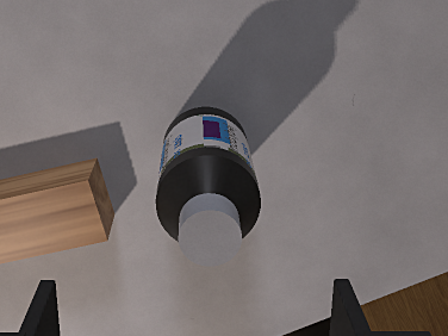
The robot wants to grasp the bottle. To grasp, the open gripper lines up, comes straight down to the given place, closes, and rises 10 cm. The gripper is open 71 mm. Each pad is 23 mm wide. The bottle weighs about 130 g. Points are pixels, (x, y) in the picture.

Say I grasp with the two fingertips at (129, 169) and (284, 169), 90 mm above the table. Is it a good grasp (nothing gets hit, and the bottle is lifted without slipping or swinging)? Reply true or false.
false
